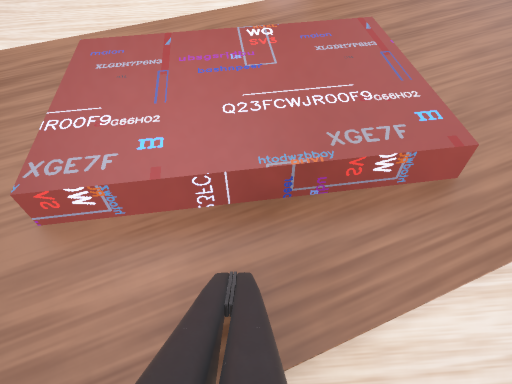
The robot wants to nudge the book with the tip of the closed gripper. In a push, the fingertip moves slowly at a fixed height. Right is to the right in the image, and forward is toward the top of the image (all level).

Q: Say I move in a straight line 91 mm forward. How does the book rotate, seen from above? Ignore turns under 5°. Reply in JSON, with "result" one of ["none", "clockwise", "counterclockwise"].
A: {"result": "none"}

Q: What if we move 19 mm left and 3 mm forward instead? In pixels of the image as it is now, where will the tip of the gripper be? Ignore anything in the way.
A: (183, 268)

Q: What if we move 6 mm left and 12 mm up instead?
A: (214, 260)
